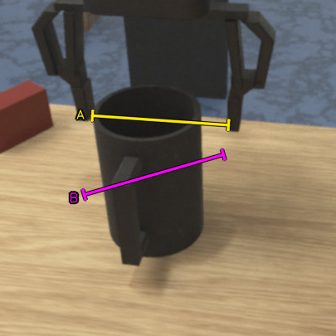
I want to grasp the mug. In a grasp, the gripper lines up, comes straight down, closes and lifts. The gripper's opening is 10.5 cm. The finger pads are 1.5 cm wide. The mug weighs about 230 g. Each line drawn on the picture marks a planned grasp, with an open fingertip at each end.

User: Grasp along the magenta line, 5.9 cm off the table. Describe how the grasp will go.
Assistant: It's held firmly, and lifts cleanly.
